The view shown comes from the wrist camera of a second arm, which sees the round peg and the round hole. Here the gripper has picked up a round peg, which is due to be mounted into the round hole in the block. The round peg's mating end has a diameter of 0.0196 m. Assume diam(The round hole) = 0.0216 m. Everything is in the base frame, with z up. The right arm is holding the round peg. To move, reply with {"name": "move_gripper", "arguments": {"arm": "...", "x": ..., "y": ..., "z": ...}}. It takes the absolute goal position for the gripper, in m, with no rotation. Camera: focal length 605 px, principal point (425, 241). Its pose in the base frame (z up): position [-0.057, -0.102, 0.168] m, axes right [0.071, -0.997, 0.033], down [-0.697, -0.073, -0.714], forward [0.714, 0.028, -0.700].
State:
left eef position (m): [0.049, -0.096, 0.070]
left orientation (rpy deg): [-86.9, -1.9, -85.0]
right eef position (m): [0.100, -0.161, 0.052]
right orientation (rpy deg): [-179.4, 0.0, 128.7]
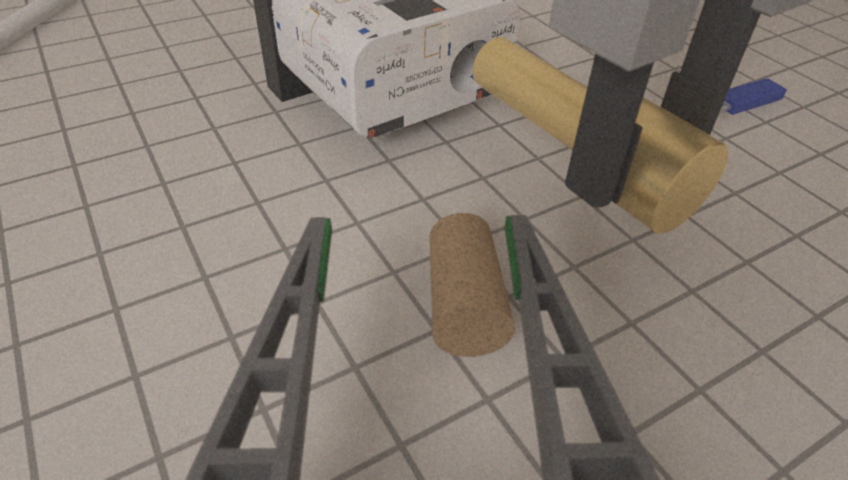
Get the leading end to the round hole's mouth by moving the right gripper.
{"name": "move_gripper", "arguments": {"arm": "right", "x": 0.104, "y": -0.153, "z": 0.047}}
